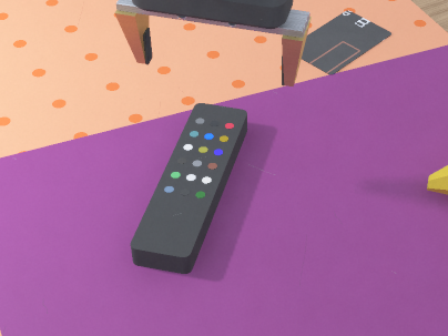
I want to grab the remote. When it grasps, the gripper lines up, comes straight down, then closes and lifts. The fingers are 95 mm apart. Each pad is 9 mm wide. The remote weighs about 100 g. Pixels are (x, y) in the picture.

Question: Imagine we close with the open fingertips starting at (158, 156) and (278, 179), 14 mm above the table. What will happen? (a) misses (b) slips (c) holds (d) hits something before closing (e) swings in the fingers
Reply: c
